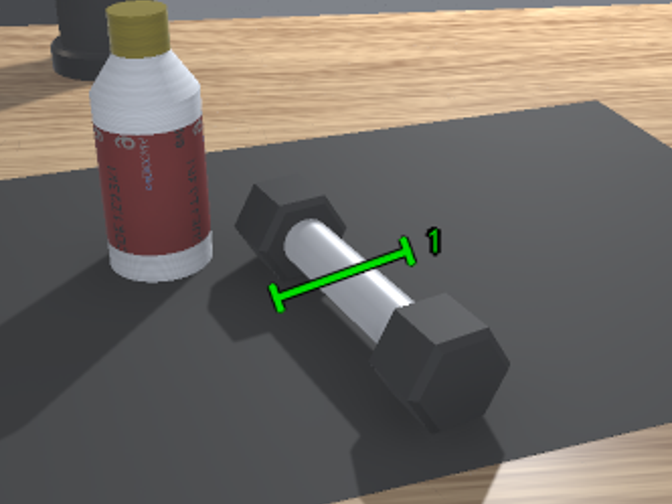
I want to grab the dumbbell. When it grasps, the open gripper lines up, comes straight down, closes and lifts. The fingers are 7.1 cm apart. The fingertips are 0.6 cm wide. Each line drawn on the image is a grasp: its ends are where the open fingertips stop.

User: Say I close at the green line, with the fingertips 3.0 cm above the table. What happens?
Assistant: It slips out of the fingers as they lift.
